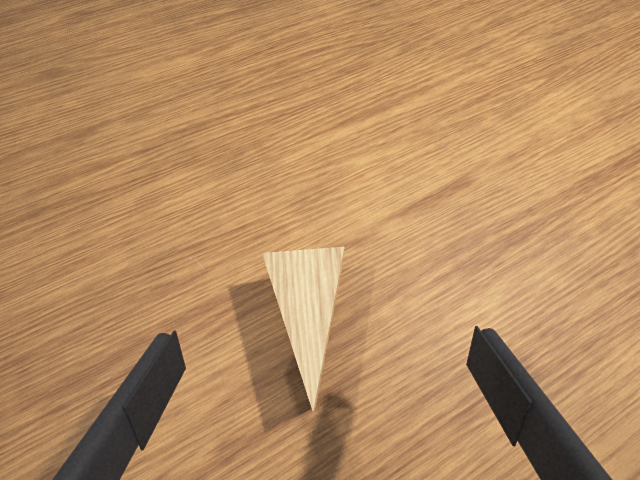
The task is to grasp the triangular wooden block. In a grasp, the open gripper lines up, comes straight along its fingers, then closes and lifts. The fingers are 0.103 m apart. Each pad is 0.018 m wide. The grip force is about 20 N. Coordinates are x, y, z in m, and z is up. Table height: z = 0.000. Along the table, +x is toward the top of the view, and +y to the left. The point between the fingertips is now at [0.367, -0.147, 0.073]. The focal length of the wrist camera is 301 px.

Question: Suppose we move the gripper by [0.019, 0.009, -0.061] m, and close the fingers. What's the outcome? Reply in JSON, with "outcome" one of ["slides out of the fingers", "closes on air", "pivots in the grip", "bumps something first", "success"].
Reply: {"outcome": "success"}

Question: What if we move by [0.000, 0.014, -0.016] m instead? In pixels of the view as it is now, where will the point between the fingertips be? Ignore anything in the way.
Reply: [290, 352]

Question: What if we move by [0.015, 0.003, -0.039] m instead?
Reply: [318, 324]

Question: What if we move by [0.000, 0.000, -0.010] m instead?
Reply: [325, 351]

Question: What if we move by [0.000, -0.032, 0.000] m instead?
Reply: [414, 347]

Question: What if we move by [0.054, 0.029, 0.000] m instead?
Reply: [257, 217]

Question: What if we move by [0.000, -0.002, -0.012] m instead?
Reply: [329, 351]
